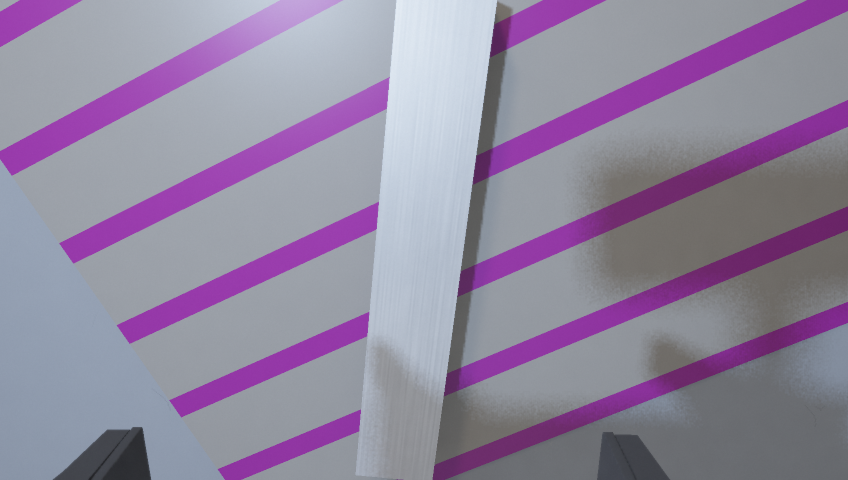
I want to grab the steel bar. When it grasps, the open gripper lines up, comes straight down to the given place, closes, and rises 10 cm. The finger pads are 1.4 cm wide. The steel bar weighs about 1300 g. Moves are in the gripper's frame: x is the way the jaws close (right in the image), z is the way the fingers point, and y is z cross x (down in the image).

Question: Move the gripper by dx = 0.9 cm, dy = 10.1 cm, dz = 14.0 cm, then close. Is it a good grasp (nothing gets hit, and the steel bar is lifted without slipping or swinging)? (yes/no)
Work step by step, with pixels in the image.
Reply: Open fingertips: (334, 442) and (514, 444)
Their height above the table: 0.7 cm
Way in: clear.
The fingers overlap it by 1.6 cm from their tips.
Width at the pads: 3.3 cm
Once gripped, the pads press on it head-on.
Weight: about 1300 g
Center of mass: (417, 255), 9.6 cm horizontally from the middle of where it's gripped
That's more twist than the pads can resist.
Answer: no

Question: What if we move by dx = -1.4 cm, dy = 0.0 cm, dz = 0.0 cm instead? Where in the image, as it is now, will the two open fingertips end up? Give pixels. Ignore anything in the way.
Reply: (73, 457) and (521, 462)

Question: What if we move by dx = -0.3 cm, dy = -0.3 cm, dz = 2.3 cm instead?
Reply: (181, 380) and (558, 383)
